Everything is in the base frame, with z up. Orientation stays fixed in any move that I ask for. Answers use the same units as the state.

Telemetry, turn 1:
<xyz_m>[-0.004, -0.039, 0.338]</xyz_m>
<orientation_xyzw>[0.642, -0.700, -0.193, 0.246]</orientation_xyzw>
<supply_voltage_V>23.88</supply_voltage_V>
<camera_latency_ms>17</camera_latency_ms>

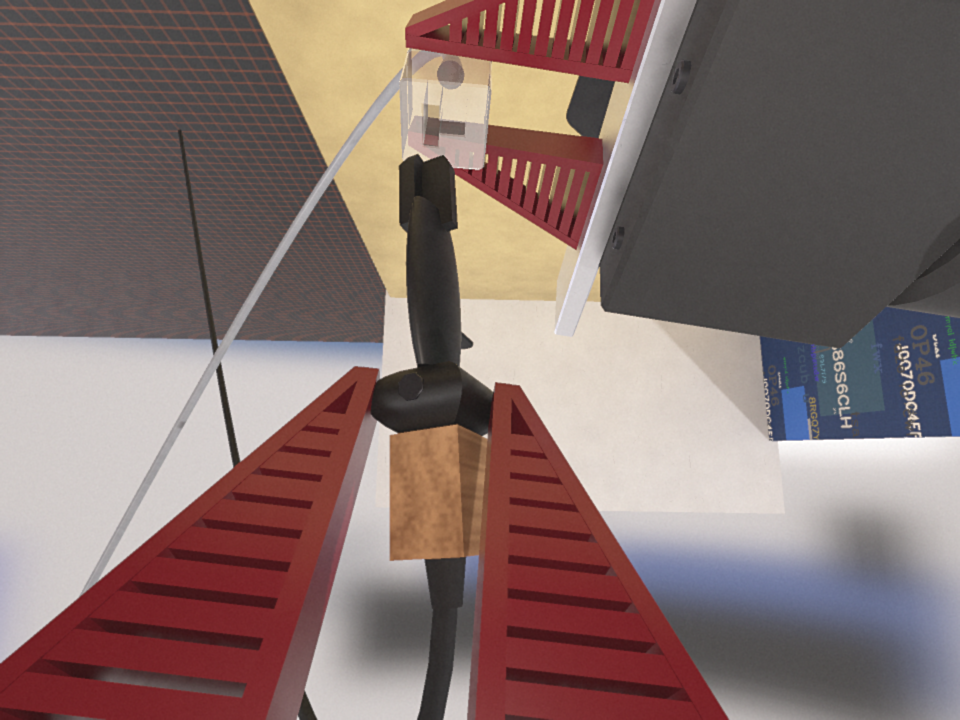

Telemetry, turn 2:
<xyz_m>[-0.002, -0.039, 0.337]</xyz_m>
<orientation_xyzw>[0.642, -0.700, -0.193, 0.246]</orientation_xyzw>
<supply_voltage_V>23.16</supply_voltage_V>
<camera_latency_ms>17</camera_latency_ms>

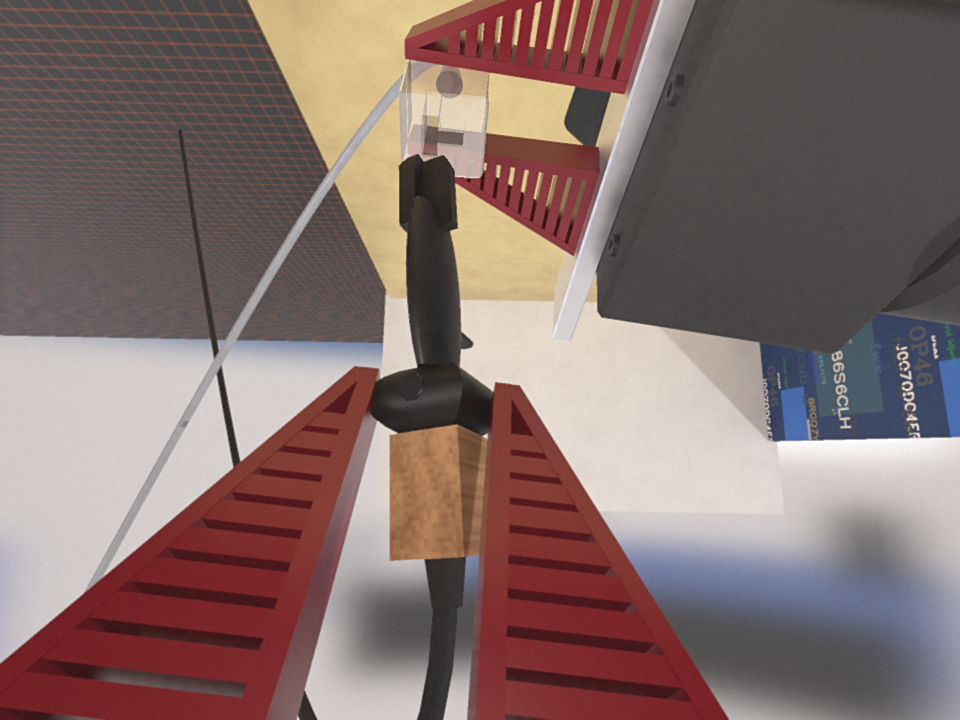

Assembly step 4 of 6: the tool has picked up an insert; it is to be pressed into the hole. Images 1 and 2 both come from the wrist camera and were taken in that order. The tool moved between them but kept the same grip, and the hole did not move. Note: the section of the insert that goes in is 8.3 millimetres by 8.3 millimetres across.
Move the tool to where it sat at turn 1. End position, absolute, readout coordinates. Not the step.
[-0.004, -0.039, 0.338]
